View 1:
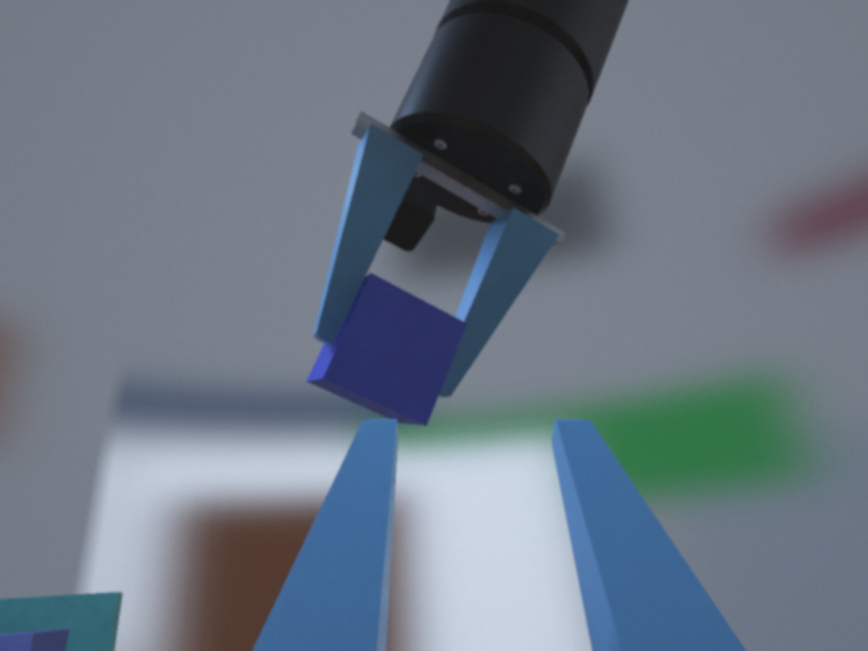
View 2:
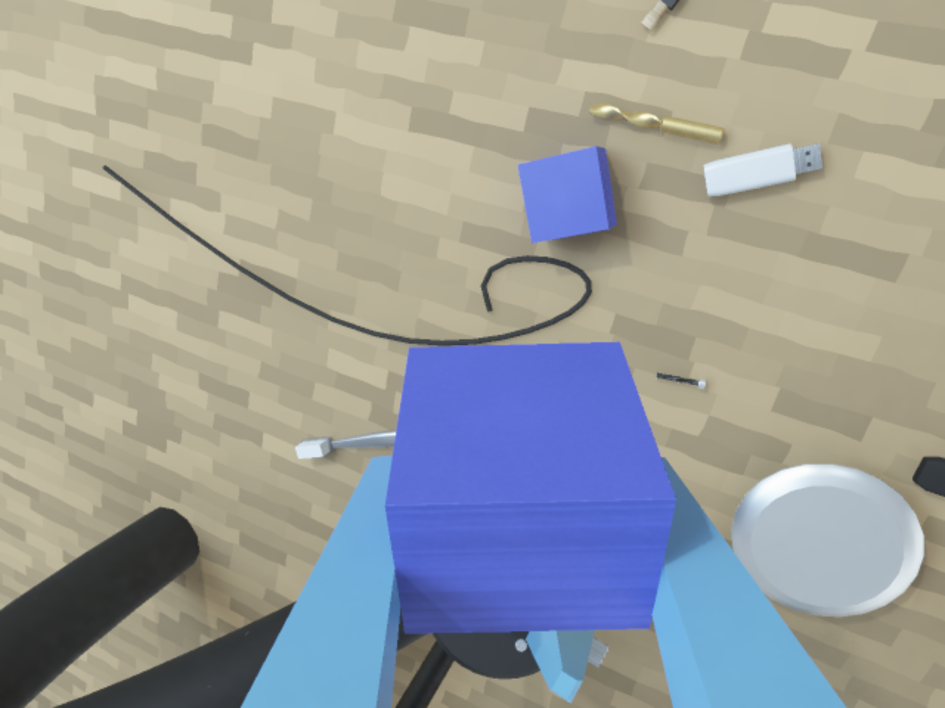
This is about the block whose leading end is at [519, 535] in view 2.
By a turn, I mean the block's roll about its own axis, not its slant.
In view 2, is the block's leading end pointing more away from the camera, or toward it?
away
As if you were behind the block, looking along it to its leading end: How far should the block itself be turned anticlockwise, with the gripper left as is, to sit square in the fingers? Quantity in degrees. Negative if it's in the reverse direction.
0
